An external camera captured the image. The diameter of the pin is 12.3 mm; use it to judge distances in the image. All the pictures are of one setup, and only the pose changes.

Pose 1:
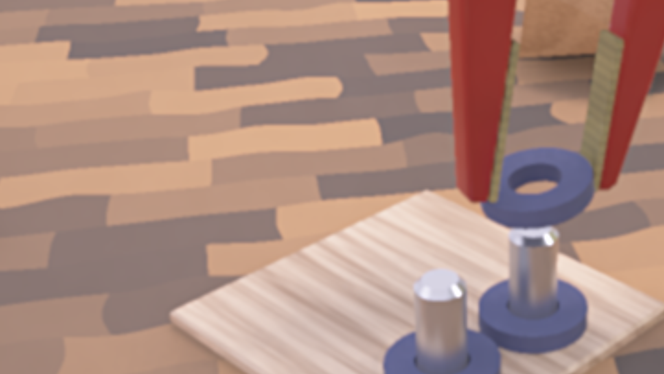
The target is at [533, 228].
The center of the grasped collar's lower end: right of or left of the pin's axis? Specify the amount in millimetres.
right, 1.0 mm
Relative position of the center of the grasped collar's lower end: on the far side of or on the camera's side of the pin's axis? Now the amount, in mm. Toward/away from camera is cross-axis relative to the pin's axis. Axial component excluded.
camera's side, 2.4 mm
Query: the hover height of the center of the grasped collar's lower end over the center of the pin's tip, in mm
10.1 mm

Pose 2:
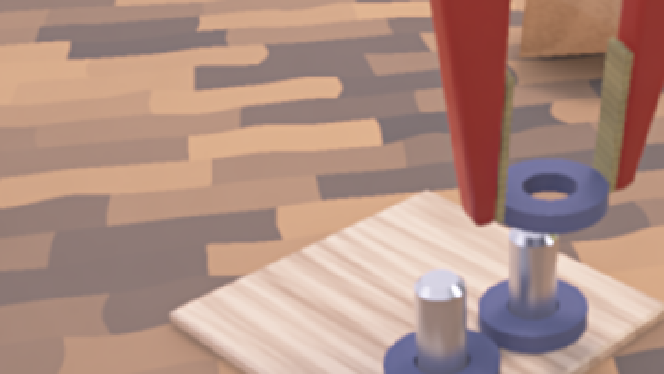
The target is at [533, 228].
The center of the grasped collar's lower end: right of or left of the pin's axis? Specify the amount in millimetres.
right, 3.9 mm
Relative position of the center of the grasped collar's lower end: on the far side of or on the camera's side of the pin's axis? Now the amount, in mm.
camera's side, 7.5 mm
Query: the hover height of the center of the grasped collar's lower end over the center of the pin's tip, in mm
10.6 mm

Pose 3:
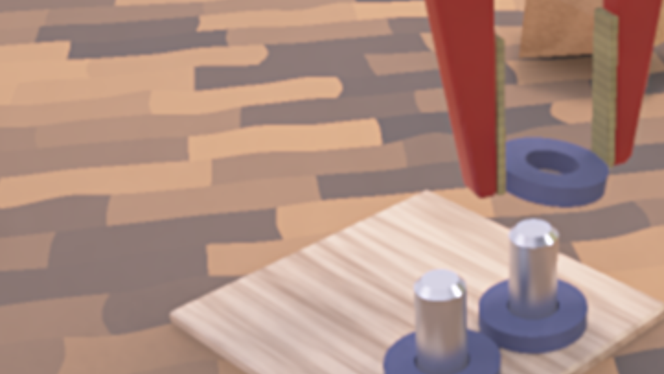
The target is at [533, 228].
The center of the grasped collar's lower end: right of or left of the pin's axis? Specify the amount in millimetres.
right, 3.7 mm
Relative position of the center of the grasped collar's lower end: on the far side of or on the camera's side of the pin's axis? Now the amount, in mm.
far side, 0.1 mm
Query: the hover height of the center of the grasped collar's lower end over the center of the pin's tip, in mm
13.0 mm

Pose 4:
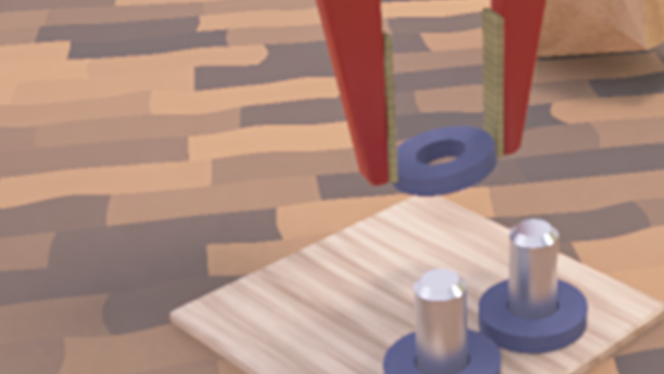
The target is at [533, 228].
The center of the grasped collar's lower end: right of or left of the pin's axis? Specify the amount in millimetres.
left, 22.3 mm
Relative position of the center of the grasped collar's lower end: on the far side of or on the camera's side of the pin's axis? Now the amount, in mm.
far side, 22.9 mm
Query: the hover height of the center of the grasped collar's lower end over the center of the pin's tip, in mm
4.7 mm

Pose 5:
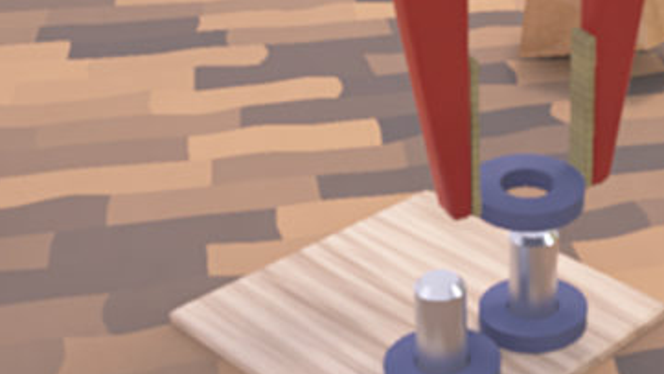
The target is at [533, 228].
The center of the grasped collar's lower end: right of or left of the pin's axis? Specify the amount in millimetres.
left, 1.7 mm
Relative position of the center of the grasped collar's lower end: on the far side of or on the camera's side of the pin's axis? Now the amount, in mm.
camera's side, 3.9 mm
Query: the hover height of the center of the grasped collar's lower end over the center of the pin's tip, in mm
9.6 mm
